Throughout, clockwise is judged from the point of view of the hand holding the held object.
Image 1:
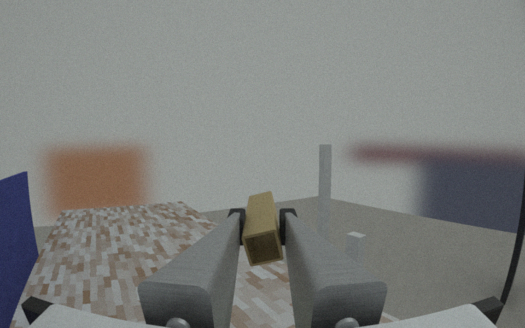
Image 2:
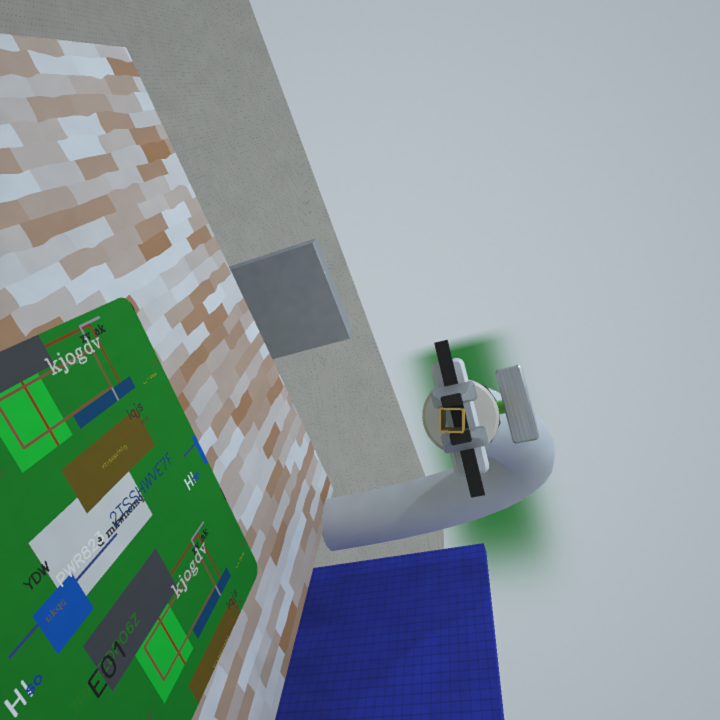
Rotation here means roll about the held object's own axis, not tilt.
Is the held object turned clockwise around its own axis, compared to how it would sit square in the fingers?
no
